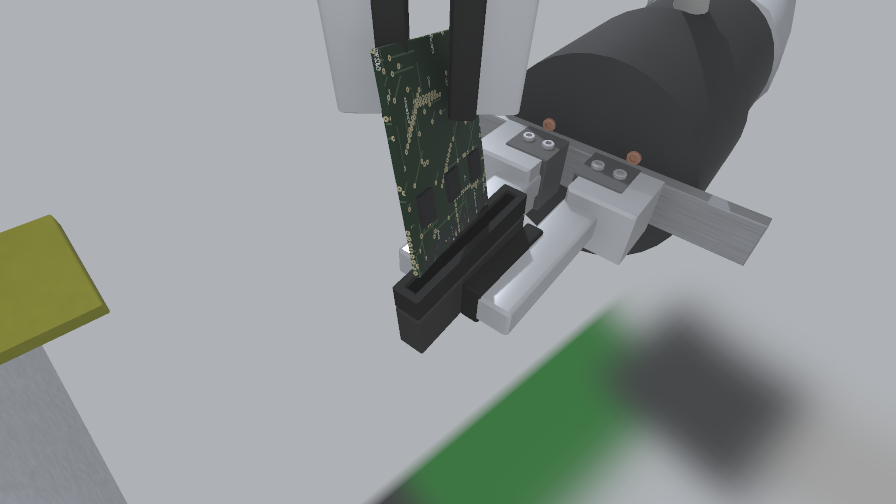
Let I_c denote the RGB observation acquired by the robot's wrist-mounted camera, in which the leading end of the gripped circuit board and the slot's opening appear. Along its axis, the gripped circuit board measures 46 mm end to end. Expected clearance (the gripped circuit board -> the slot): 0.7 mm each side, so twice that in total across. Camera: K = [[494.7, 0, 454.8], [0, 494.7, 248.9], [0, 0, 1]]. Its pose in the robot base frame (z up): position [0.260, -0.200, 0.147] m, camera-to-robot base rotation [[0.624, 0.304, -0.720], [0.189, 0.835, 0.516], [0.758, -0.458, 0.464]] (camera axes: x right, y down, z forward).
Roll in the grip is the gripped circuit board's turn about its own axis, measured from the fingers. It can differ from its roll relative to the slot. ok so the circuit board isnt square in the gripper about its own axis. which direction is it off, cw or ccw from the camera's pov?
cw
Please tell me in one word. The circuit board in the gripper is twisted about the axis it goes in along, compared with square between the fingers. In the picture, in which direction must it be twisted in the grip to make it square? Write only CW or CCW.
CCW
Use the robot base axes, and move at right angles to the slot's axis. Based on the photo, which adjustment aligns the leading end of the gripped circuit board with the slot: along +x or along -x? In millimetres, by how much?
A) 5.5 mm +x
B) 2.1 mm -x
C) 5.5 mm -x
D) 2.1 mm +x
B
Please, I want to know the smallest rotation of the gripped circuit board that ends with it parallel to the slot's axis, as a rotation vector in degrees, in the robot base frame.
[8, 2, 20]
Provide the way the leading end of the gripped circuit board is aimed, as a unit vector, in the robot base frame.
[0.03, 0.99, -0.10]
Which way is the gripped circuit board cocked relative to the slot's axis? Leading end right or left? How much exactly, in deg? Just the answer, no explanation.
right, 7°
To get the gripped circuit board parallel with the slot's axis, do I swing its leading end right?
no
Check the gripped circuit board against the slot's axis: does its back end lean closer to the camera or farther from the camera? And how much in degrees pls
farther, 21°
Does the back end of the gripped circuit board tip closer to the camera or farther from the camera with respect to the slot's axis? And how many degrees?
farther, 21°
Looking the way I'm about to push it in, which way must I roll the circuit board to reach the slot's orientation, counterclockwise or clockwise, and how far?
Clockwise, 16°.
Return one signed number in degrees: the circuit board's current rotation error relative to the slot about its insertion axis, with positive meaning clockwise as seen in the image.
-16
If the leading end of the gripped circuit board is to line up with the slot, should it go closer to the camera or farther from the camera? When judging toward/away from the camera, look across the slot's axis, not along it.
farther
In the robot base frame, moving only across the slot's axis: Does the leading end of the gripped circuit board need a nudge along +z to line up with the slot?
yes
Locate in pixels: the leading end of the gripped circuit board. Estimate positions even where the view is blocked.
(456, 234)
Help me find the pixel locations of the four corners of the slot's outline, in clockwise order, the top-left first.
(406, 286), (507, 191), (515, 195), (415, 292)
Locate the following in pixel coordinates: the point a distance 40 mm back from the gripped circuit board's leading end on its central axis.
(431, 65)
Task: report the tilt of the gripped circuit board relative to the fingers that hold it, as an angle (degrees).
30°
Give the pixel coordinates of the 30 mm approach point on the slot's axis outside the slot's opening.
(467, 142)
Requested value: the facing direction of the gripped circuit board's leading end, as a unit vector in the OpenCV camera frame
[0.13, 0.89, 0.45]
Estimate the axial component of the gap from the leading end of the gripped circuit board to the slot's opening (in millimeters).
6.2 mm
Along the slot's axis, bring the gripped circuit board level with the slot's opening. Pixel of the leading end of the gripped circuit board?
(456, 251)
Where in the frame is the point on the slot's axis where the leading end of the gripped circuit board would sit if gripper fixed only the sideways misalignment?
(465, 220)
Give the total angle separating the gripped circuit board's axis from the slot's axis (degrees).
22°
